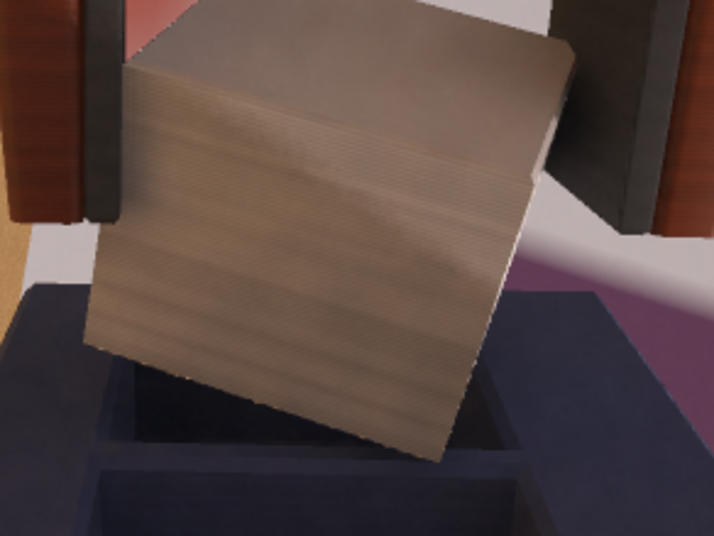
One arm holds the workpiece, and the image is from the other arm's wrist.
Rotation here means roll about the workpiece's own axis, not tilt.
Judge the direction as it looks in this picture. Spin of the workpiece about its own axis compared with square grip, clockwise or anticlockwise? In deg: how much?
21° clockwise
